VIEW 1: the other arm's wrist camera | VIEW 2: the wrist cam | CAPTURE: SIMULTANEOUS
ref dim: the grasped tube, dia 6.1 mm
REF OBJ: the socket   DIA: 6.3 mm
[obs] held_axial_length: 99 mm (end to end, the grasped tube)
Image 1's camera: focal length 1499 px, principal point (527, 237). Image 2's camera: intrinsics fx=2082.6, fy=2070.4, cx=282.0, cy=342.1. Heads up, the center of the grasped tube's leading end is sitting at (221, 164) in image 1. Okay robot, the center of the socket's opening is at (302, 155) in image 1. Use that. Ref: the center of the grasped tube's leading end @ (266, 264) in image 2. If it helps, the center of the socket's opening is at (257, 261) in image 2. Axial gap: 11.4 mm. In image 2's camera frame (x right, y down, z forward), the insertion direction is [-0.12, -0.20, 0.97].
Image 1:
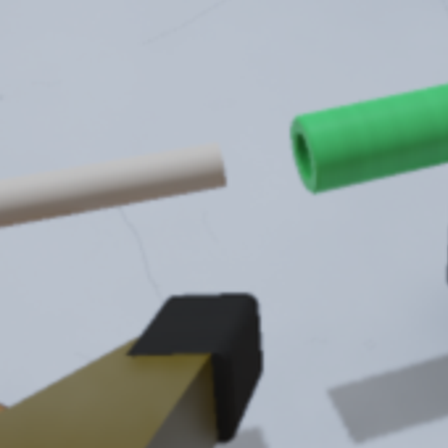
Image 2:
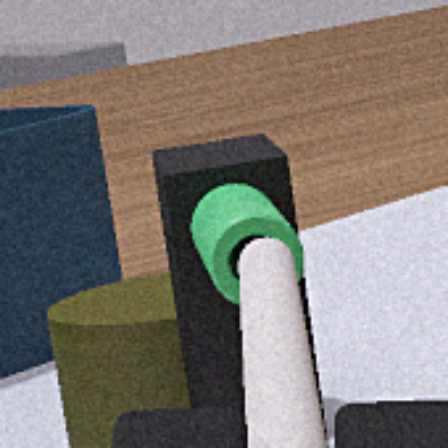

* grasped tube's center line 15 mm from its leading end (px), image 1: (105, 185)
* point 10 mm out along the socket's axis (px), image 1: (231, 171)
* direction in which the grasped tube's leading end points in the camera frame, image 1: [0.93, -0.19, 0.31]
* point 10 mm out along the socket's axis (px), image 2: (267, 276)
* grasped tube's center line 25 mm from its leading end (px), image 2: (272, 315)
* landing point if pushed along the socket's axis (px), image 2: (255, 248)
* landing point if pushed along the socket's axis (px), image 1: (302, 146)
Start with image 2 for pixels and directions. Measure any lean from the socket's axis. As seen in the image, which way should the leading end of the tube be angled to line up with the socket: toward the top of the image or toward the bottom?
bottom
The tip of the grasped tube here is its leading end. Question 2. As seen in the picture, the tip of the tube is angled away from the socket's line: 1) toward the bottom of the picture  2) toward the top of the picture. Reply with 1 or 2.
2
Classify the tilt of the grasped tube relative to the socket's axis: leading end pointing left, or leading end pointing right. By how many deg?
5° right
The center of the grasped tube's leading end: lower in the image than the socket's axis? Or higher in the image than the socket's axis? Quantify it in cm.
0.2 cm higher
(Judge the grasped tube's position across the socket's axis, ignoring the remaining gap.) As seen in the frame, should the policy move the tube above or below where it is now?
Below
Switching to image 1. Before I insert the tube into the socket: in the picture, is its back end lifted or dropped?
Lifted
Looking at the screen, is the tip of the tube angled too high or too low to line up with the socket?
Too low
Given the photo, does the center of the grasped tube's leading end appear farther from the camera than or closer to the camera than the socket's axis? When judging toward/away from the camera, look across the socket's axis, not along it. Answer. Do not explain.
closer
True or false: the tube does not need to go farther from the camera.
False
